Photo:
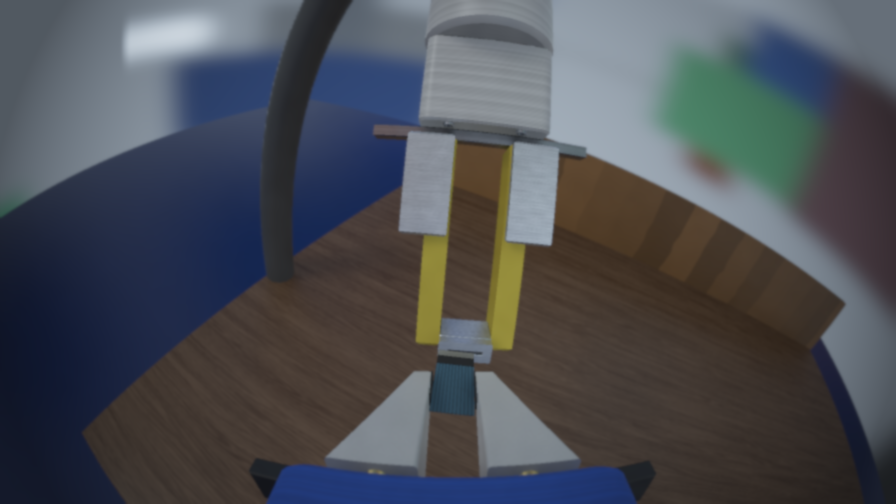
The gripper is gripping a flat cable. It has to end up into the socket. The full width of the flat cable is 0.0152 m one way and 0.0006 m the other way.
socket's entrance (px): [464, 352]
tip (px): [456, 352]
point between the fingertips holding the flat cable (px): [453, 377]
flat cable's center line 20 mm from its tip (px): [454, 380]
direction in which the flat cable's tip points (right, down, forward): [0.06, -0.29, 0.96]
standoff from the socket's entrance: 9.9 mm
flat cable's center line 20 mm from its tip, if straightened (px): [456, 380]
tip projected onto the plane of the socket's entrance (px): [456, 340]
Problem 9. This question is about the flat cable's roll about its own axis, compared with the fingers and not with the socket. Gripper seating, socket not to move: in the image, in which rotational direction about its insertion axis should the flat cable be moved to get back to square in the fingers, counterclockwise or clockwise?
Counterclockwise
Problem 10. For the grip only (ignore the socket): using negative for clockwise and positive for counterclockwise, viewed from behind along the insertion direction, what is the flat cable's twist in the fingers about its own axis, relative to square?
-6°
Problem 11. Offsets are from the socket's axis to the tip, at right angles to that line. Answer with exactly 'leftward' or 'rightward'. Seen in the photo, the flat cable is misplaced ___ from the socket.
leftward
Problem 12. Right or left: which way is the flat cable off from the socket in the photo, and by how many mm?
Left, 3.9 mm
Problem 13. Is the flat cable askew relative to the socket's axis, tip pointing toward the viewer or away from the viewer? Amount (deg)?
0 deg
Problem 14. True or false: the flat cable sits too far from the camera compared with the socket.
False
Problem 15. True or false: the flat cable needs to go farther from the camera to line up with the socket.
True
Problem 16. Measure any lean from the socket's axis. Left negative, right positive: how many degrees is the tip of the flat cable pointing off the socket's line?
2°
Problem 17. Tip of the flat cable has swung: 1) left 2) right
2
